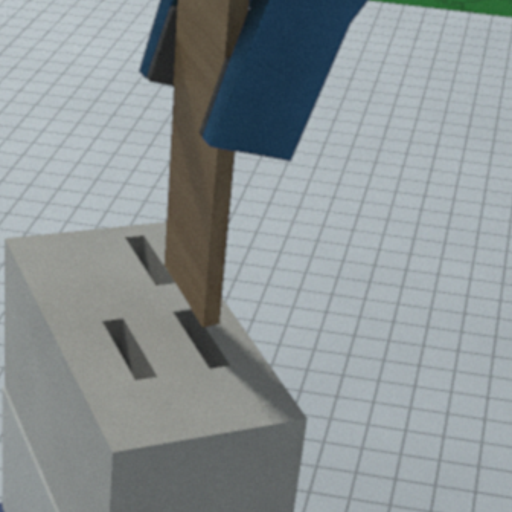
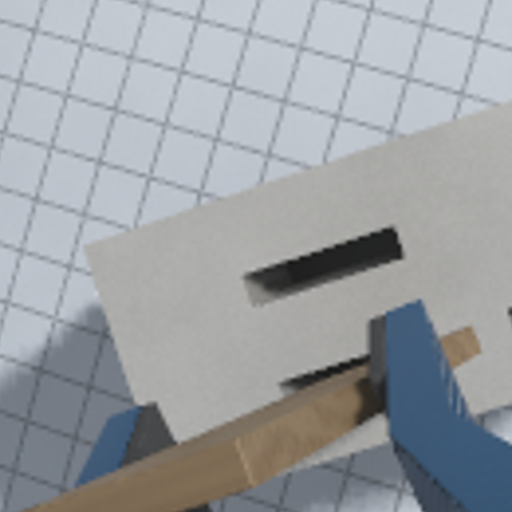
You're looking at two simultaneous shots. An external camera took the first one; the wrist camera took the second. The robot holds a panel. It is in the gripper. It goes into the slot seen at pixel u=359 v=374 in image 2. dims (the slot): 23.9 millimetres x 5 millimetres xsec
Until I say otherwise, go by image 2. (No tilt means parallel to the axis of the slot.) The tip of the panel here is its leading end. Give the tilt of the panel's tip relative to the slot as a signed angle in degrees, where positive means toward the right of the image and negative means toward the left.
+9°
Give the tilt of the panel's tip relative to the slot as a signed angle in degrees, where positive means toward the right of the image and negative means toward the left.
+9°
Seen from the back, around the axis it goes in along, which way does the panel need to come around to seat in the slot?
Clockwise
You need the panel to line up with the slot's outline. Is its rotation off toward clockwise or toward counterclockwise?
It's off toward counterclockwise.
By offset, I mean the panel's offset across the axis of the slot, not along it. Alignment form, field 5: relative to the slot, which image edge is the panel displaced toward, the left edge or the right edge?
Right edge
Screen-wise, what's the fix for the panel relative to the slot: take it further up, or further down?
Take it further down on the screen.
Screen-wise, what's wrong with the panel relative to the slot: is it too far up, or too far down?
It's too far up on the screen.
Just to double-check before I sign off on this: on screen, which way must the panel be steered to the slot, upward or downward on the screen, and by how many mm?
Downward, 2 mm
